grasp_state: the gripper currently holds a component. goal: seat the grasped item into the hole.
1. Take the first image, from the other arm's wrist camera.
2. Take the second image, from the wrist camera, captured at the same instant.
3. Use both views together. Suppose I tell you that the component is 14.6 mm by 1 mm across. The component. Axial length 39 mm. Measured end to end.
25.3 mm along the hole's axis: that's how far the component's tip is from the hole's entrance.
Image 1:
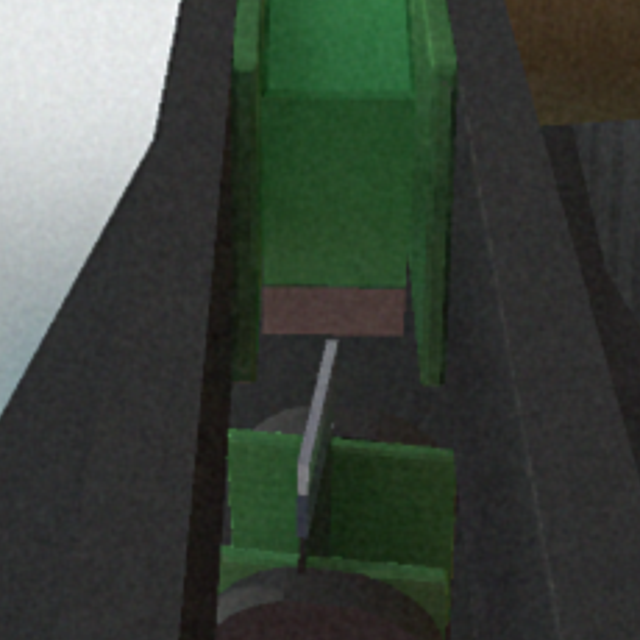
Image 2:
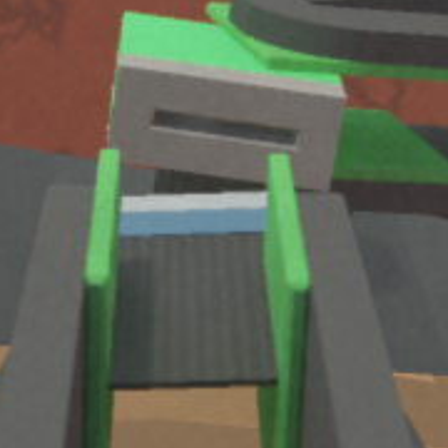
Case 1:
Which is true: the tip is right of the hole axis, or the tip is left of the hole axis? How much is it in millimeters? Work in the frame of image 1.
0.8 mm left
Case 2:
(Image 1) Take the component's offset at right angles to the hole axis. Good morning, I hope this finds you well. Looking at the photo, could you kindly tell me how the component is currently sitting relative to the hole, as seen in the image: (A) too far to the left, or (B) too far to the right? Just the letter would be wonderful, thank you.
A
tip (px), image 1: [318, 401]
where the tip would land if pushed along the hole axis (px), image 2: [197, 118]
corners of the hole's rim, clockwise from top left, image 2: [154, 110], [297, 131], [294, 147], [151, 126]
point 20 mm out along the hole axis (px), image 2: [230, 192]
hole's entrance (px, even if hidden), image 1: [331, 221]
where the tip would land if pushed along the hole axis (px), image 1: [322, 195]
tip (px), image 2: [201, 199]
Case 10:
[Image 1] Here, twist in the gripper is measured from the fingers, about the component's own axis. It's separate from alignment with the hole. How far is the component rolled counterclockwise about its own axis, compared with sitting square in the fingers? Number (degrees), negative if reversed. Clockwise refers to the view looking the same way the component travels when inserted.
4
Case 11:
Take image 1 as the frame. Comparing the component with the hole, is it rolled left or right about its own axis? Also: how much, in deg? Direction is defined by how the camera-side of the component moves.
11° left
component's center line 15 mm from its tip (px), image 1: [316, 507]
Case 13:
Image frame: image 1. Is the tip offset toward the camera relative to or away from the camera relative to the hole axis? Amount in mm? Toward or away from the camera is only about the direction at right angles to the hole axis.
3.0 mm away
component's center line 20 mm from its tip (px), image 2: [205, 282]
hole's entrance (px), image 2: [224, 129]
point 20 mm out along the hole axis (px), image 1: [327, 387]
